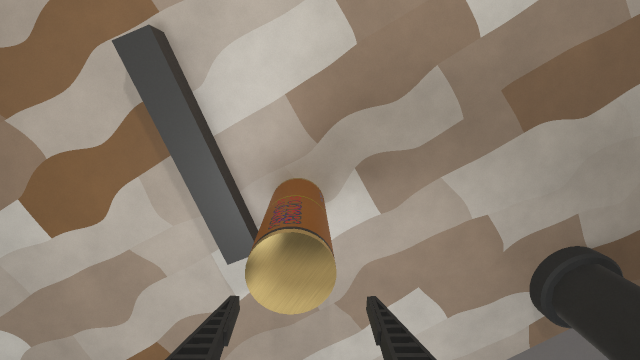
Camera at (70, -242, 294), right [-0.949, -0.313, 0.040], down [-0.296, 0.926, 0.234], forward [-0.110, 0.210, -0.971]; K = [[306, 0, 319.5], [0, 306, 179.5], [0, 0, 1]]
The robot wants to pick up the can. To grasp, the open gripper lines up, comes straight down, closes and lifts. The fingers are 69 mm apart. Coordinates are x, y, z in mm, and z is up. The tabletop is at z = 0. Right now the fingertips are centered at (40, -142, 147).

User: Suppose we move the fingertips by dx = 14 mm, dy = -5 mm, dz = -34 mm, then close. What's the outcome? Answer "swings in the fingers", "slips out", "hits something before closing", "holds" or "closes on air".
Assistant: holds

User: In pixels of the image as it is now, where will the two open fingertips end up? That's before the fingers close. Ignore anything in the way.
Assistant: (232, 256) and (339, 257)

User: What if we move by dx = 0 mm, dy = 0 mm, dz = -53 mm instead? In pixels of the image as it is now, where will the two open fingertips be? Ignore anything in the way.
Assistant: (255, 256) and (352, 257)

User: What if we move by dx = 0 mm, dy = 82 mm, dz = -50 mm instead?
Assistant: (226, 352) and (317, 352)

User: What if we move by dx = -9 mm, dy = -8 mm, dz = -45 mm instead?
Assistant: (269, 255) and (370, 256)

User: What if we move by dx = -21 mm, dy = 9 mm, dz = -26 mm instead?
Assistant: (277, 297) and (384, 298)

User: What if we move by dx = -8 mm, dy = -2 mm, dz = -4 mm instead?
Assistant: (257, 298) and (379, 298)

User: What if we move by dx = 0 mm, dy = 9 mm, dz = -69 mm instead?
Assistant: (256, 257) and (346, 257)

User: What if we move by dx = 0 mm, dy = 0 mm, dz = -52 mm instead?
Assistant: (255, 256) and (352, 257)

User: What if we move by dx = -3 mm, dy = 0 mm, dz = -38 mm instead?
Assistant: (256, 267) and (359, 268)
